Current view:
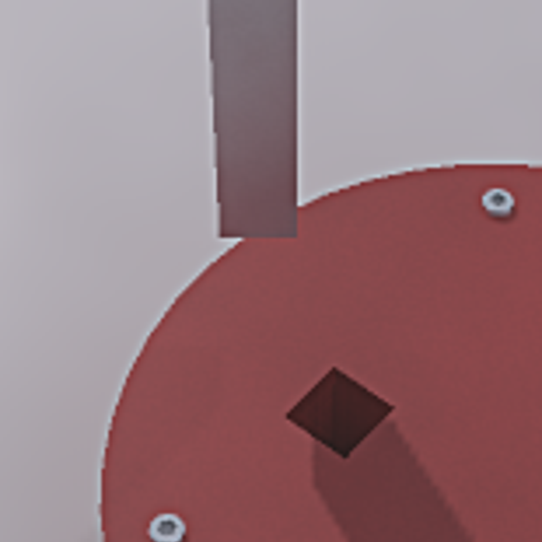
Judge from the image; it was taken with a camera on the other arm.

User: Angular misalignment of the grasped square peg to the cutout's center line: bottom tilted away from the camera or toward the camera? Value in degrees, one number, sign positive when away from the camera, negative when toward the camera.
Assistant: 0
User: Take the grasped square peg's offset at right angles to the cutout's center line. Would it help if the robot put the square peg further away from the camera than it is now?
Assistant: No
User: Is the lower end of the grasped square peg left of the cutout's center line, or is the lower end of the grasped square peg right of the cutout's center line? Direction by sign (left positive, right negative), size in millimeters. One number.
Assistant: 10
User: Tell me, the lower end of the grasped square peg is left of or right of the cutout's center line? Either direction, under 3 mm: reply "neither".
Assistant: Left
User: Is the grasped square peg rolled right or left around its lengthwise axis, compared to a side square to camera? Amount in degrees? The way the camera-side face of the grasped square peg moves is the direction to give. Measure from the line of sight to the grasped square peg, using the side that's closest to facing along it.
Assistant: Left, 2 deg
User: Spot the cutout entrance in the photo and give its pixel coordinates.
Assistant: [339, 411]
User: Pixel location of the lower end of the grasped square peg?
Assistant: [258, 207]
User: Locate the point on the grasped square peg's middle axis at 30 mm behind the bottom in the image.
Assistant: [254, 31]
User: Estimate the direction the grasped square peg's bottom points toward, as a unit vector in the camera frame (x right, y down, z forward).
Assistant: [-0.03, 0.63, 0.78]
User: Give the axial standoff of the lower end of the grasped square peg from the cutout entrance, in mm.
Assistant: 20 mm
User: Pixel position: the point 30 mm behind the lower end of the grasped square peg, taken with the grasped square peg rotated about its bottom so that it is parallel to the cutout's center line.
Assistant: [254, 31]
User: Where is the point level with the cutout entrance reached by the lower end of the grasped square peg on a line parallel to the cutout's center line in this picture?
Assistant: [261, 305]
